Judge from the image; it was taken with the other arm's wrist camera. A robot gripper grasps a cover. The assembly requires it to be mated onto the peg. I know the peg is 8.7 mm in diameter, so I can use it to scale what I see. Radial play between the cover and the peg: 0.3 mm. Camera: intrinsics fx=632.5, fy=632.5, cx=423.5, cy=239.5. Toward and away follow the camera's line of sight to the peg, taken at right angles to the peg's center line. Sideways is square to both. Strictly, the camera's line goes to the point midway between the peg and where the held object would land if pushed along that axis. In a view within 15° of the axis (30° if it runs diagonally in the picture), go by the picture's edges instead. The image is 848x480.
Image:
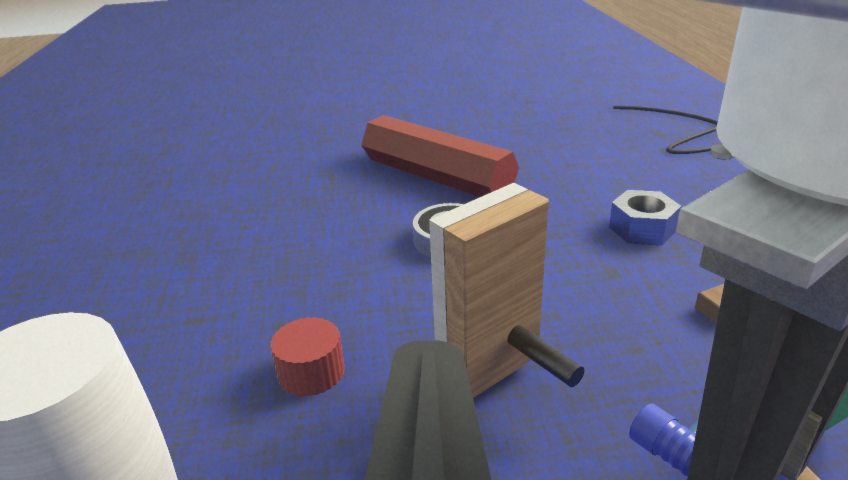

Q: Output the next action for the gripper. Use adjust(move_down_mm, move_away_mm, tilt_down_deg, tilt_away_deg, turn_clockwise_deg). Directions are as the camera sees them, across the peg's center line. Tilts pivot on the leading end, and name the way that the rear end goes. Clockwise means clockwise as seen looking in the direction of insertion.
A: adjust(0.3, -0.2, 0, 0, 0)
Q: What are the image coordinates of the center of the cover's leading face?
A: (641, 421)
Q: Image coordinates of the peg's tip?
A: (576, 377)
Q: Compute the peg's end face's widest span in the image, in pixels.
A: 24
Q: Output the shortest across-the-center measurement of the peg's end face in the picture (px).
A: 11
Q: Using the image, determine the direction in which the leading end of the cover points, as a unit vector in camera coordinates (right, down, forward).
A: [-0.62, -0.39, 0.68]
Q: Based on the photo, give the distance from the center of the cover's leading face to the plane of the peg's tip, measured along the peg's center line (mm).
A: 27.4
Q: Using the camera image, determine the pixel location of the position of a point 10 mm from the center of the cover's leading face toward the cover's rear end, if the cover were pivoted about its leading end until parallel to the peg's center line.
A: (668, 439)
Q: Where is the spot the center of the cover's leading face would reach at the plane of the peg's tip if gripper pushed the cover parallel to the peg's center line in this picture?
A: (577, 376)
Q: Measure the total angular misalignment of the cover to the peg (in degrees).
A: 0
